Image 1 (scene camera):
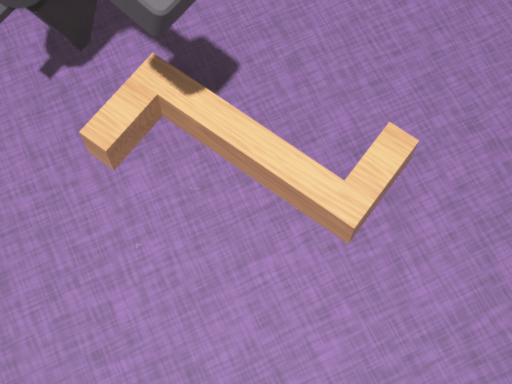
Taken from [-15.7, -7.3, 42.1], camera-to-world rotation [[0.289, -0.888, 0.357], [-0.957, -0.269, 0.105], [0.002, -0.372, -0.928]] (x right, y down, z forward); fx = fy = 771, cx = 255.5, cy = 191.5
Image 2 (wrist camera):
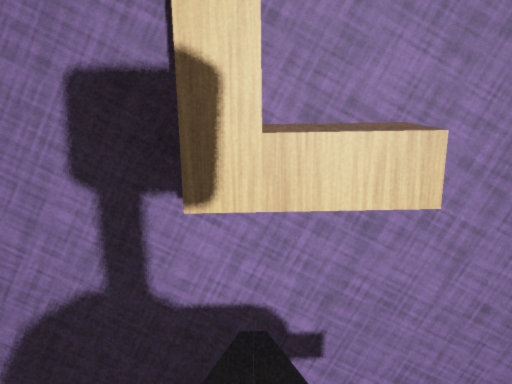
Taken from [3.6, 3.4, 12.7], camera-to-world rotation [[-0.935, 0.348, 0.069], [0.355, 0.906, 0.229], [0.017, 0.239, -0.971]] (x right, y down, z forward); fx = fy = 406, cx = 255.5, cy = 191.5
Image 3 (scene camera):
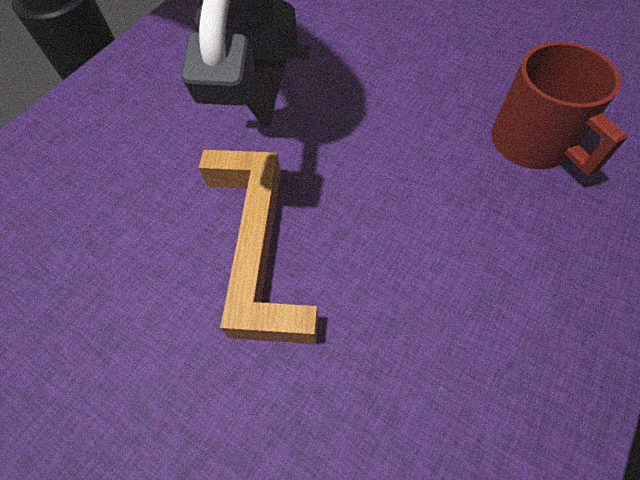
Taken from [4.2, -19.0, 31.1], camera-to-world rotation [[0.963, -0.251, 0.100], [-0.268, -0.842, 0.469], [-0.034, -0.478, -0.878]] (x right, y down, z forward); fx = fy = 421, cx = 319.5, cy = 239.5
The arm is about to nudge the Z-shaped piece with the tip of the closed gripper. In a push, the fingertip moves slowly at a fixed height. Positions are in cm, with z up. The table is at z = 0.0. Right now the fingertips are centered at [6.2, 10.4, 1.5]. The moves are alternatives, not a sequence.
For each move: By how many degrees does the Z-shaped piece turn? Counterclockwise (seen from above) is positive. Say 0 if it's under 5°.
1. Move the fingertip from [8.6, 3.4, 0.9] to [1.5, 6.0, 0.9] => 26
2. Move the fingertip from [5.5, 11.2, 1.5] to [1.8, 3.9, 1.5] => 6
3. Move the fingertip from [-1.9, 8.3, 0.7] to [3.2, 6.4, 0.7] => -18
